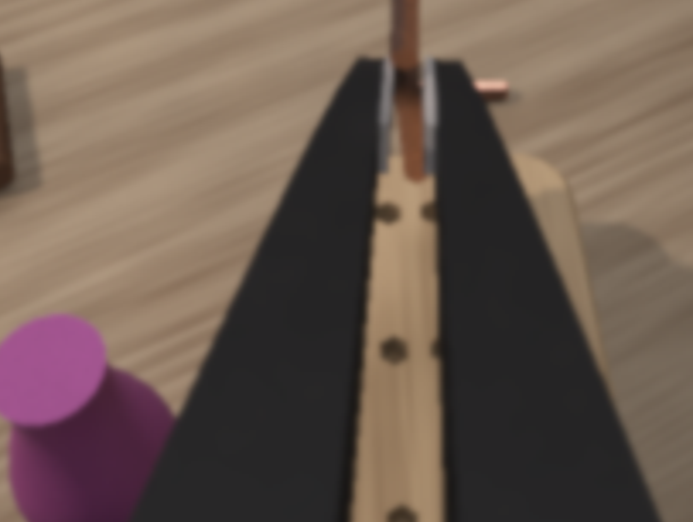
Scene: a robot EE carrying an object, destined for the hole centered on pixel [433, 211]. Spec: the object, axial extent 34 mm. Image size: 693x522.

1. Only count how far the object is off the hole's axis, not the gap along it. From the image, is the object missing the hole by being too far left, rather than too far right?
Yes

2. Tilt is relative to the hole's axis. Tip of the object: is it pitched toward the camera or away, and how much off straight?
Away, 3°

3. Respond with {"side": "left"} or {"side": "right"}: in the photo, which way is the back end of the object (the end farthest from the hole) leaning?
{"side": "left"}

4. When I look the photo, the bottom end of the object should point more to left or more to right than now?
left

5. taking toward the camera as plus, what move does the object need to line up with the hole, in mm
+1.2 mm

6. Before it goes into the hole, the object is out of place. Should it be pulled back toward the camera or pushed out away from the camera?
Pulled back

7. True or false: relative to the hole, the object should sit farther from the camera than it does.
False
